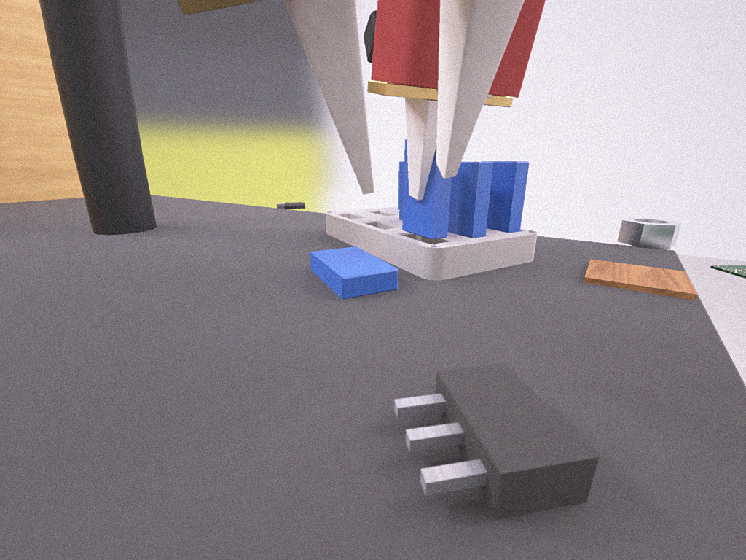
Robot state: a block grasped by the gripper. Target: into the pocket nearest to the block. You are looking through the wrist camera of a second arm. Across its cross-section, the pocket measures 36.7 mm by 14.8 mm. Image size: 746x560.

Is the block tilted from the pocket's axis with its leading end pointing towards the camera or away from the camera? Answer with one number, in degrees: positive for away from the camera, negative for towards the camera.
0
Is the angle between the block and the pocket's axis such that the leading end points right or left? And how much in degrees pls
0°
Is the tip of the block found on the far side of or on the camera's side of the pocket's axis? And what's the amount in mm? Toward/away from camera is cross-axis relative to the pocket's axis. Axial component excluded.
Unclear from this view: somewhere between 8.0 mm to the camera's side and 7.0 mm to the far side. I'd look again from closer, or from another side.
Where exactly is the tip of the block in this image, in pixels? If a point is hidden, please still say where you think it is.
(423, 234)
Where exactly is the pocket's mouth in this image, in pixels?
(422, 237)
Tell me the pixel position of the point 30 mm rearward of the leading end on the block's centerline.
(425, 189)
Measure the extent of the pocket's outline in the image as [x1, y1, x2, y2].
[399, 231, 448, 243]
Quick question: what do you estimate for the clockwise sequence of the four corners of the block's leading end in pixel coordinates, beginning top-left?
(403, 230), (416, 229), (445, 237), (432, 239)
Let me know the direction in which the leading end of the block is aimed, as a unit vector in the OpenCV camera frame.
[0.00, 0.95, 0.32]
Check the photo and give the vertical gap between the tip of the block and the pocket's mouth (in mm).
2.3 mm
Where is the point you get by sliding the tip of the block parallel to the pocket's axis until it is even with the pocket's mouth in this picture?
(423, 237)
